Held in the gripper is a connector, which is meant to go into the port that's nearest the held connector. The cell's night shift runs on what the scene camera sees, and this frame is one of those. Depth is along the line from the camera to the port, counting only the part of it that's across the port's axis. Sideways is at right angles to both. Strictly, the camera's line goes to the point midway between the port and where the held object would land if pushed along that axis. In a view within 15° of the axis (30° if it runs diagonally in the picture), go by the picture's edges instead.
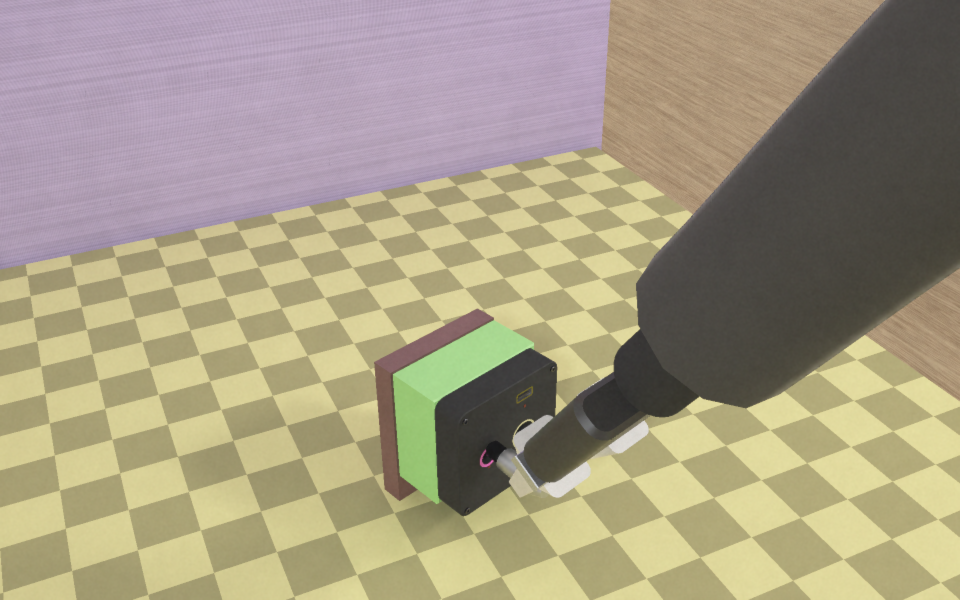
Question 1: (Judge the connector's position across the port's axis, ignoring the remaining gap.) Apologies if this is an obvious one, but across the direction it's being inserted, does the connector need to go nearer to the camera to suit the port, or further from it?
further

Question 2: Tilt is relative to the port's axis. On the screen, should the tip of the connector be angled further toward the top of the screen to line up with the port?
No

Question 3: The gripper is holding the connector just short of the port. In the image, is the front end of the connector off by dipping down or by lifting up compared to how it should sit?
up

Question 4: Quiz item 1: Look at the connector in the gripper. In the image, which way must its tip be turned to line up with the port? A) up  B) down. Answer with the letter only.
B

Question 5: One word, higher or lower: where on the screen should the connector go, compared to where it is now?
lower
